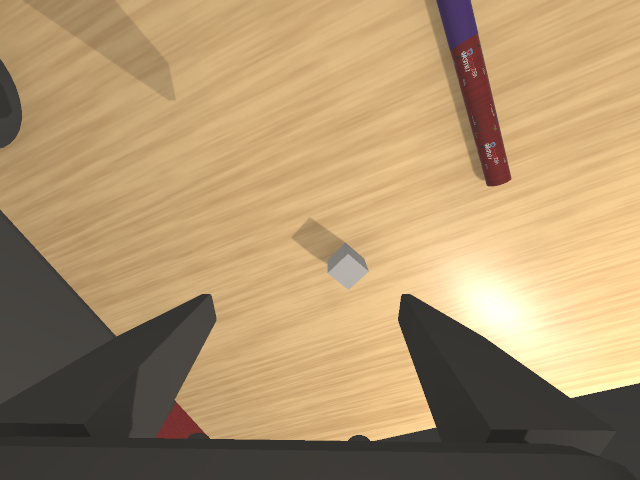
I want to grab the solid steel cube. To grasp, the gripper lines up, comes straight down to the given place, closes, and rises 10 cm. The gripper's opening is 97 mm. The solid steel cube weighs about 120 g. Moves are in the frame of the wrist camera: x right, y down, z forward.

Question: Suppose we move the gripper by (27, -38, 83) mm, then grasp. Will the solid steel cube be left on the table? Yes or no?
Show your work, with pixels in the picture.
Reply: Open fingertips: (287, 237) and (398, 236)
Their height above the table: 6 mm
Way in: clear.
The fingers overlap it by 19 mm from their tips.
They only catch its edge, so the first finger pushes it aside.
Answer: Yes

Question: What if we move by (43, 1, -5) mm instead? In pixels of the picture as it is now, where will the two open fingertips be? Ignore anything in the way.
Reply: (293, 311) and (488, 312)

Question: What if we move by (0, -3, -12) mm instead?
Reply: (202, 307) and (408, 308)
